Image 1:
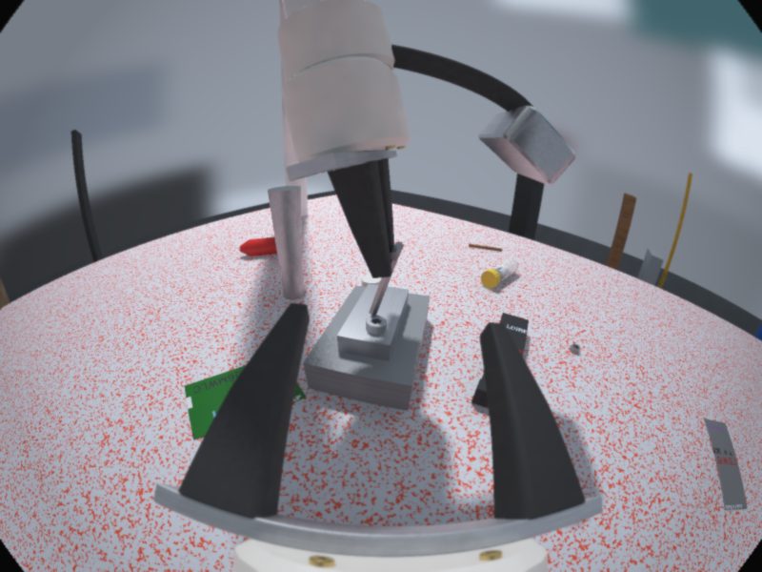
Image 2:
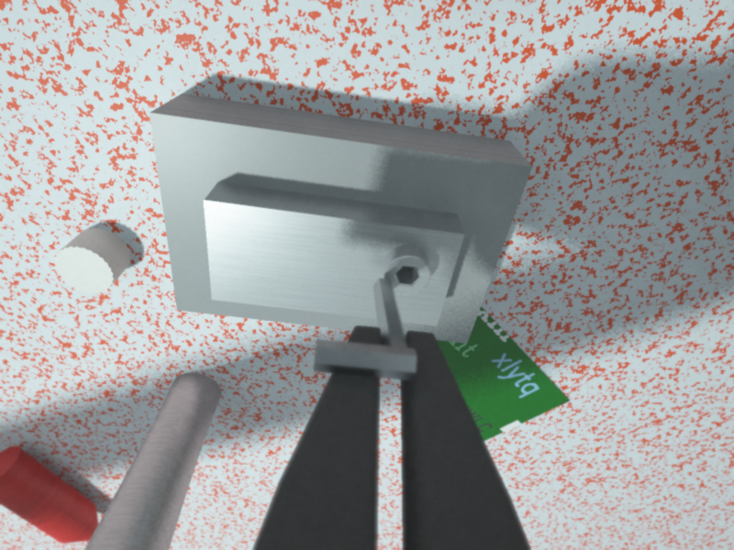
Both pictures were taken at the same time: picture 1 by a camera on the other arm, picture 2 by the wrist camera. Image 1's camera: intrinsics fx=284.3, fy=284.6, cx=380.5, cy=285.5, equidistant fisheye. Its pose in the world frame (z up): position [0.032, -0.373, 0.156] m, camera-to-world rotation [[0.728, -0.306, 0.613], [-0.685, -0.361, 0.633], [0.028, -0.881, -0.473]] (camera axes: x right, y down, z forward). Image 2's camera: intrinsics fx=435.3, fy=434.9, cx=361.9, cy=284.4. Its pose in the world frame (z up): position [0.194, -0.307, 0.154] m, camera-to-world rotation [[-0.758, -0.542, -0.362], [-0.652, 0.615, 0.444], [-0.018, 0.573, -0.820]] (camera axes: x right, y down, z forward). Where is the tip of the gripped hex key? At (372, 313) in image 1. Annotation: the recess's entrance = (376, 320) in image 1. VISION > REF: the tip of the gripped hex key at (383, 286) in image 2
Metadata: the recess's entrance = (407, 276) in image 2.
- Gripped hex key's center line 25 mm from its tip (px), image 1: (383, 283)
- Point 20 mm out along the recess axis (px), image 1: (376, 294)
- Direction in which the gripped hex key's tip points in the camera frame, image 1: [-0.30, 0.81, 0.51]
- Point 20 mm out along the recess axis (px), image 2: (412, 319)
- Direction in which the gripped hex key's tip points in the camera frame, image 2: [-0.02, -0.32, 0.95]
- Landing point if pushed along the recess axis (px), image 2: (383, 285)
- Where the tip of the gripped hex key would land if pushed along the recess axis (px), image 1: (372, 314)

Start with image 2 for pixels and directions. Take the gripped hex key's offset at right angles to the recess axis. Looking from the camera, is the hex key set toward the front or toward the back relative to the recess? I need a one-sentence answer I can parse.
It is set toward the back.

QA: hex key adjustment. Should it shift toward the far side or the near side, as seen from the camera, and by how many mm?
Near side, 2 mm

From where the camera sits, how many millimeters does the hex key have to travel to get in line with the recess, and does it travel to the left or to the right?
8 mm, to the right

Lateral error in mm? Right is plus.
-8 mm

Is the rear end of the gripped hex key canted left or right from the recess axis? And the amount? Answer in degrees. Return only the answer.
3.7° right

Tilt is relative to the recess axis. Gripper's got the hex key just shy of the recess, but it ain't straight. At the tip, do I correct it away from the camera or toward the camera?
Toward

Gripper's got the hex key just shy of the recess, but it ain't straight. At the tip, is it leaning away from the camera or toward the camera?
Away
